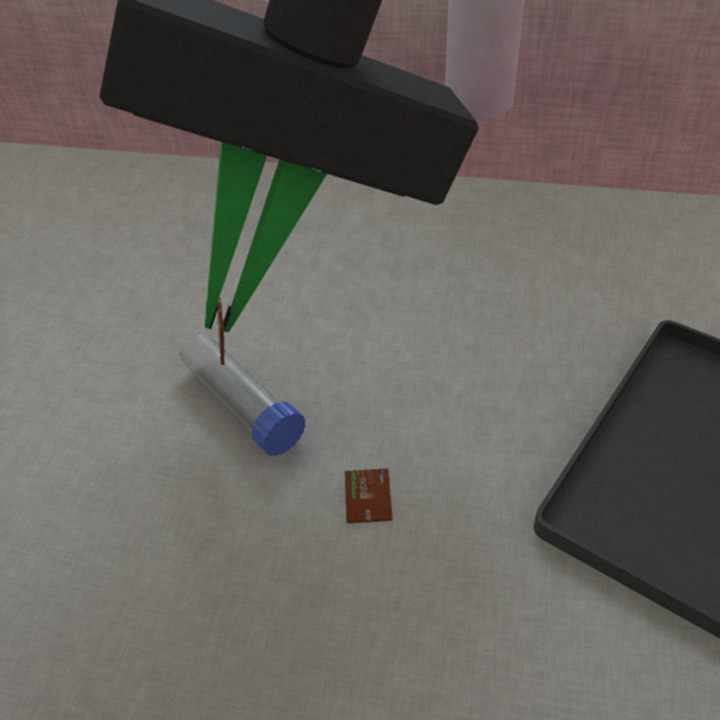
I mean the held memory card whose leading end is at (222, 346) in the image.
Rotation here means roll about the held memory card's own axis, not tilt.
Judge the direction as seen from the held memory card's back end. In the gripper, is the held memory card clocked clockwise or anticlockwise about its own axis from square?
Clockwise
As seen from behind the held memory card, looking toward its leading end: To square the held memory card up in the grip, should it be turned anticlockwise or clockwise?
Anticlockwise
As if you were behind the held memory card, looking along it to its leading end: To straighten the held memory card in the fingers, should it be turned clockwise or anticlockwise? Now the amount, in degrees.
16° anticlockwise
